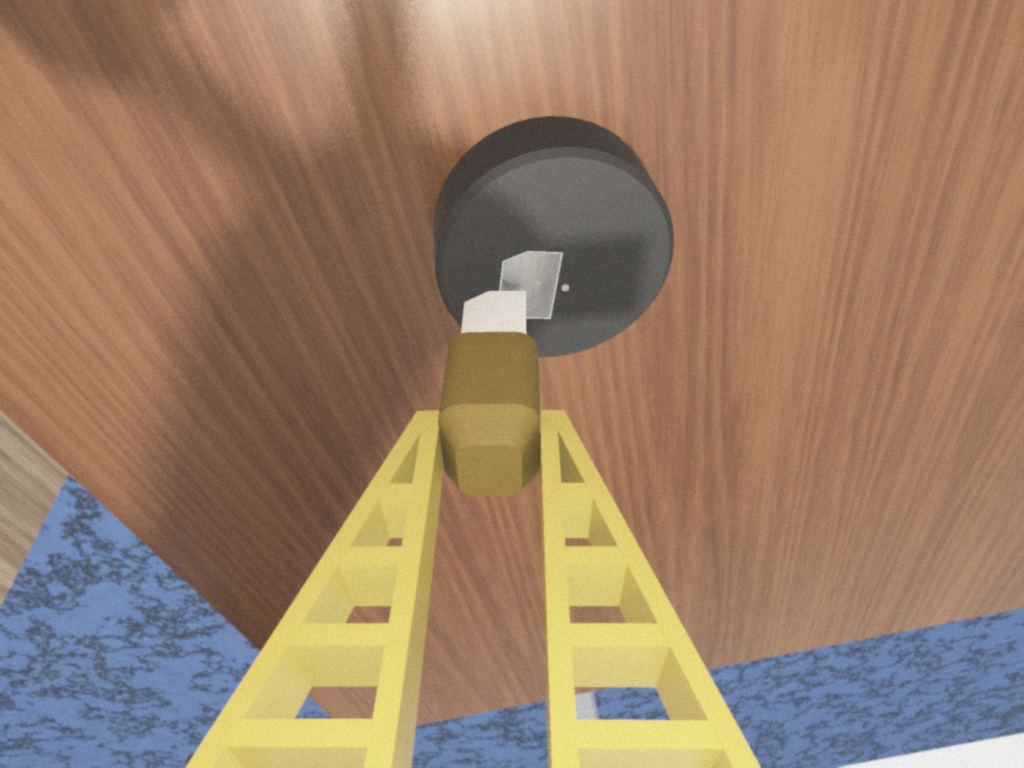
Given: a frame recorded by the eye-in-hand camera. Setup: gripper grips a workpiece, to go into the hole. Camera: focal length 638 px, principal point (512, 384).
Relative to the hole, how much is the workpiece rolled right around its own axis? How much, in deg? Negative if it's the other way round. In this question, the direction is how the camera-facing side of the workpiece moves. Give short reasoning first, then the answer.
Across its tip, its midline runs from (466, 325) to (525, 325)
Matched to the hole, that would run from (466, 322) to (525, 328)
So it's rolled about 7° left
Final answer: -7
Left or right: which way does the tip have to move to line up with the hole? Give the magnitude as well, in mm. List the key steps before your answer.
Tip at (496, 325), hole at (528, 286)
Gap along the axis ≈ 22.6 mm
Pushed straight in, it lands at (488, 272)
Its miss has a component of 36.9 px left
Scale that way ≈ 3.88 px/mm
Offset = 36.9 / 3.88 = 9.5 mm
Final answer: right, 9.5 mm
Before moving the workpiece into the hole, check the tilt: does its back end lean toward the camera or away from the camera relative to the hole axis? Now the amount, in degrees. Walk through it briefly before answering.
Tip at (496, 325)
30 mm back along its center line: (491, 419)
If it were straight, that would be at (510, 419)
The difference has a component of 2.3 px toward the camera
At about 3.6 px/mm, that's 2.3 / 3.6 = 0.6 mm
Its back end leans asin(0.6 / 30) = 1° that way, so its tip points away from the camera
Final answer: toward, 1°
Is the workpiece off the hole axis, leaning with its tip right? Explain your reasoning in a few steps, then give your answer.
Tip at (496, 325)
30 mm back along its center line: (491, 419)
If it were straight, that would be at (510, 419)
The difference has a component of 18.2 px left
At about 5.14 px/mm, that's 18.2 / 5.14 = 3.5 mm
Its back end leans asin(3.5 / 30) = 7° that way, so its tip points right
Final answer: yes
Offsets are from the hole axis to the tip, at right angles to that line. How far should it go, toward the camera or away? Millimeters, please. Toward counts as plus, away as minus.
-6.6 mm
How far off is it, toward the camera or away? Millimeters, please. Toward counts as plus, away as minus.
+6.6 mm
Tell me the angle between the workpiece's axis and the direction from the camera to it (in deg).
37°
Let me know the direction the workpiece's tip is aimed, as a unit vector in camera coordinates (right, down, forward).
[0.01, -0.67, 0.74]
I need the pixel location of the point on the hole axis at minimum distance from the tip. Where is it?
(540, 339)
